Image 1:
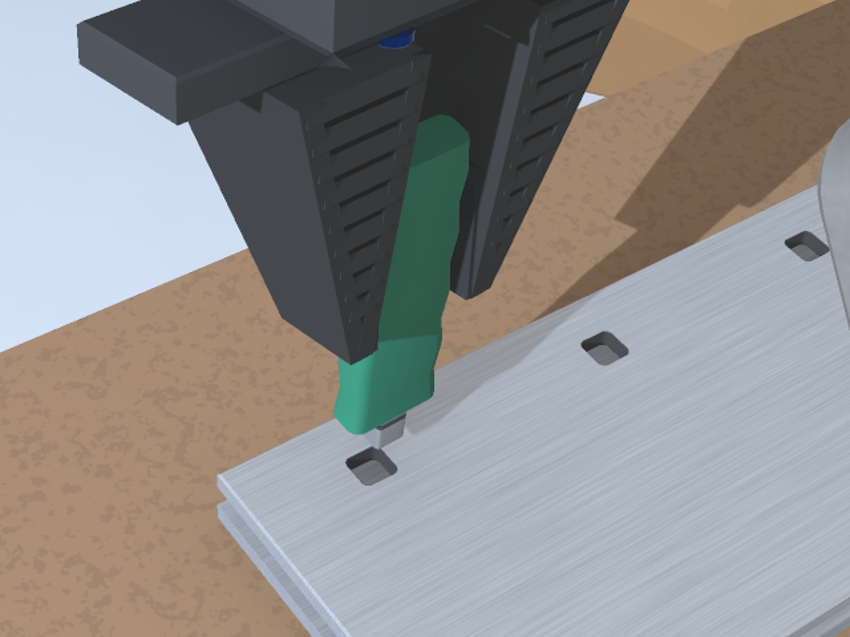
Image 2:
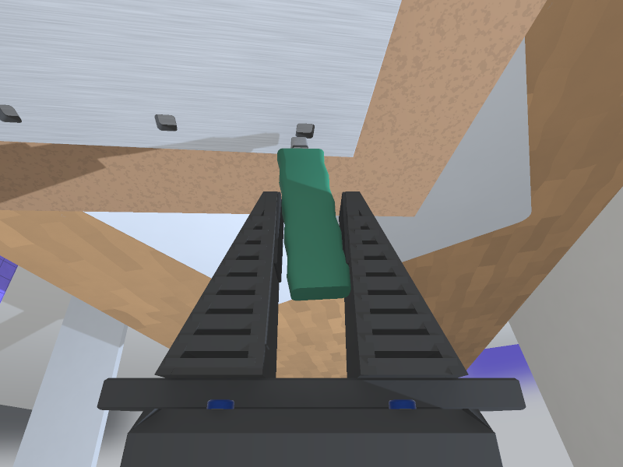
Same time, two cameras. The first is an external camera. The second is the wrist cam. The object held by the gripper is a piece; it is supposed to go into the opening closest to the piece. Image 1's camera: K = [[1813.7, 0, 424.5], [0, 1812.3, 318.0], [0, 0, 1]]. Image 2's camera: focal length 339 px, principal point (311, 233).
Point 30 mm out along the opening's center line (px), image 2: (313, 192)
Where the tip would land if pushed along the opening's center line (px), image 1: (378, 451)
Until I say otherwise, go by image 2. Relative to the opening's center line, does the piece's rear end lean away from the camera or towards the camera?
Towards
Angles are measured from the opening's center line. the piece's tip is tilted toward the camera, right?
no
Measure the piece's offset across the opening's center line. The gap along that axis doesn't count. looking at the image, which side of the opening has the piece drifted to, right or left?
left
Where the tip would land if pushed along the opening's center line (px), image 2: (297, 134)
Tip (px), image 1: (380, 431)
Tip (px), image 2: (298, 143)
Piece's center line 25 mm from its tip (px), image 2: (305, 192)
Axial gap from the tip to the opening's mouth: 5 mm
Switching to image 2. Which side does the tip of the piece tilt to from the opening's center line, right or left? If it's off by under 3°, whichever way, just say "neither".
neither
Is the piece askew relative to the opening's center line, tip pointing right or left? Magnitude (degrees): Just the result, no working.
1° left
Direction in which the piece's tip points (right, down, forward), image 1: [-0.09, 0.66, 0.74]
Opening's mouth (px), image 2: (305, 131)
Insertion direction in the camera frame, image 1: [-0.07, 0.70, 0.71]
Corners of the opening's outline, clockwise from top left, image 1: (343, 461), (376, 444), (399, 470), (366, 487)
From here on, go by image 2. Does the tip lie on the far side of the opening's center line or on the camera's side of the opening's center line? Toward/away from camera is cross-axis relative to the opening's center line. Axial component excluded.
Far side
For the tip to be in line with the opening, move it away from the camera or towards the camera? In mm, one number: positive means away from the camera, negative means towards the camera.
-1
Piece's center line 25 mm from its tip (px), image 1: (393, 325)
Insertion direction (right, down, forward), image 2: [-0.09, -0.81, 0.58]
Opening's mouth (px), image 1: (371, 465)
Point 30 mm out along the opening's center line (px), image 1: (382, 331)
